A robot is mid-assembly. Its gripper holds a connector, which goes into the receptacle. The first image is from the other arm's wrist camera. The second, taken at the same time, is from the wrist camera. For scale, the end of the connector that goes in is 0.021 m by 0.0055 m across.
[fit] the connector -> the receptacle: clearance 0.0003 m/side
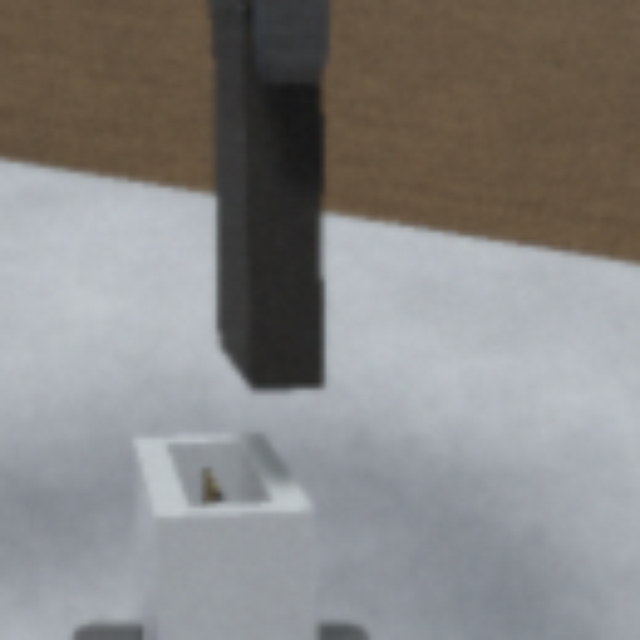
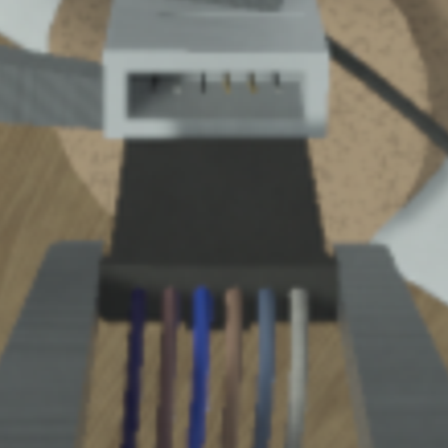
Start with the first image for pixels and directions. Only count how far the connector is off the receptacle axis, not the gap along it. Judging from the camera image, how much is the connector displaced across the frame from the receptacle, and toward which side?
4.2 mm toward the right
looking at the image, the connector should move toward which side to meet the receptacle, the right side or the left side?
the left side
